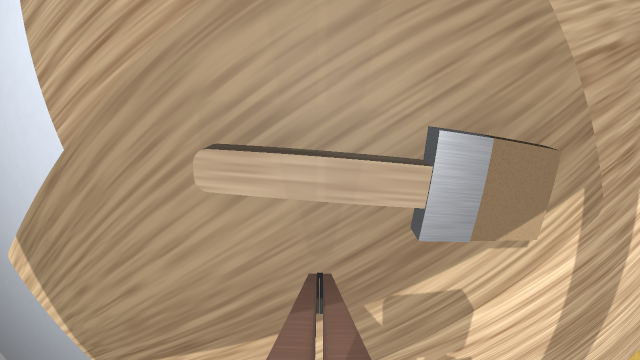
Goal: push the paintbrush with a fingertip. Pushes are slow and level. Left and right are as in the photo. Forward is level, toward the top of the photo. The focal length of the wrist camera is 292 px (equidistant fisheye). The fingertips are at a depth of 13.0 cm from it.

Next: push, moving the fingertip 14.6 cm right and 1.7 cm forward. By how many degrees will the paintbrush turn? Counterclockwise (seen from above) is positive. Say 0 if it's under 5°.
0

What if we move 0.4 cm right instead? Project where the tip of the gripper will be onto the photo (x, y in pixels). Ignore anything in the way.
(329, 279)

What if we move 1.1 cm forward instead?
(319, 260)

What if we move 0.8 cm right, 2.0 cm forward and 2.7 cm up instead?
(342, 280)
